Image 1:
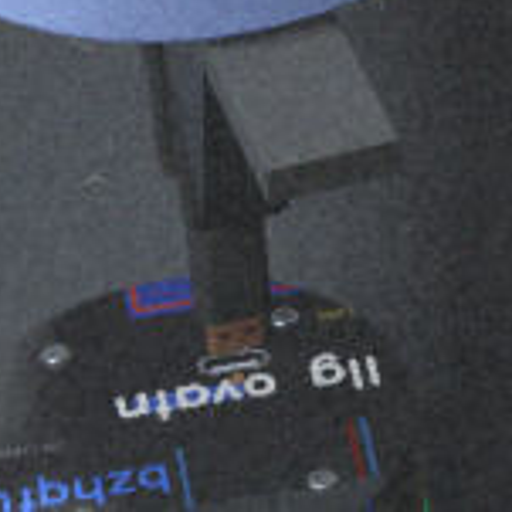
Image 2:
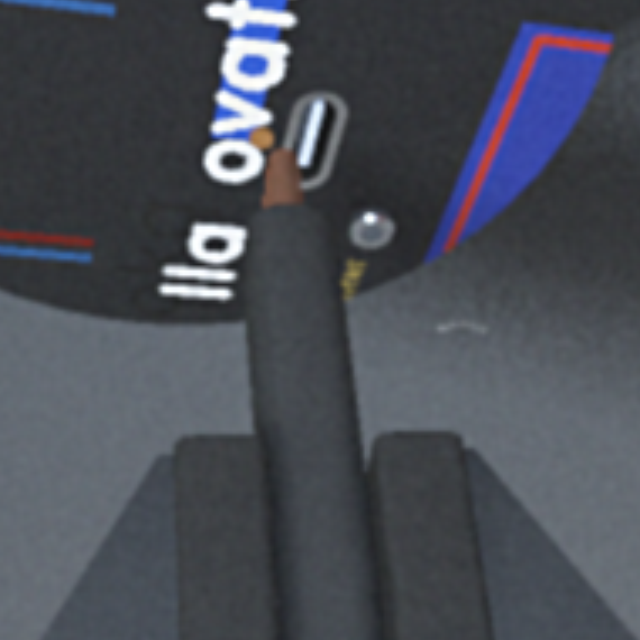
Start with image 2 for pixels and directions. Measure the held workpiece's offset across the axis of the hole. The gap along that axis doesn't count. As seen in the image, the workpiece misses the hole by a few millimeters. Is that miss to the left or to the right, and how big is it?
To the left, 3 mm

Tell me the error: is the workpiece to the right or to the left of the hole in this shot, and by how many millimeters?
To the left, 3 millimeters

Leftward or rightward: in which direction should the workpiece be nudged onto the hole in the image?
Rightward

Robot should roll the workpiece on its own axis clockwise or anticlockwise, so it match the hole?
clockwise

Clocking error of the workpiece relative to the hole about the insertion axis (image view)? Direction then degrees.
CCW 7.7 deg
